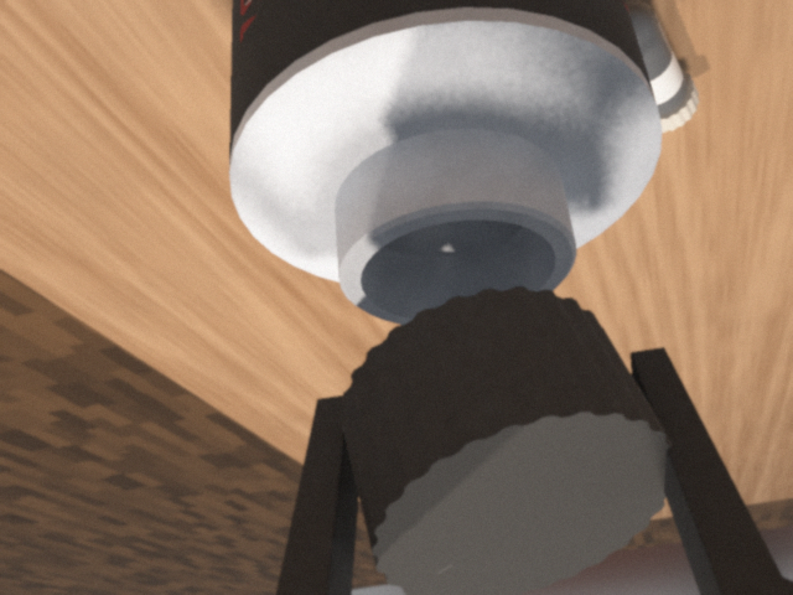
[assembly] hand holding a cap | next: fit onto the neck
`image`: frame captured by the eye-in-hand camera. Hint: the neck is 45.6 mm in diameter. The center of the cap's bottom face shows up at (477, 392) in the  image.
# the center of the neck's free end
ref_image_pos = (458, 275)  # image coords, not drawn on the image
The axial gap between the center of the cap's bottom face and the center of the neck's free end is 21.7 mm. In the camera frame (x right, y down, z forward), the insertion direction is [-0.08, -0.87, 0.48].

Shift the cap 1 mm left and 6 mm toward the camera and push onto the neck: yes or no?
No. Swing the cap's rear end 11° left and 17° away from the camera, pivoting on its leading end. Then make that move, and push it straight on.
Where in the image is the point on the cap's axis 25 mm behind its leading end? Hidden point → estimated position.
(522, 505)
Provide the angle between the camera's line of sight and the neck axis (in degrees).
60°
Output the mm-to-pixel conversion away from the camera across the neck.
2.6
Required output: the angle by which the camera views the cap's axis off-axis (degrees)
52°
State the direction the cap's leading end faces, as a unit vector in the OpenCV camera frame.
[-0.23, -0.66, 0.72]
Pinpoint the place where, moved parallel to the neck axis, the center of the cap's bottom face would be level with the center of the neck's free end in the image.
(463, 290)
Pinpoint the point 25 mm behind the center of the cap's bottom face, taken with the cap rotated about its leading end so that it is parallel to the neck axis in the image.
(496, 528)
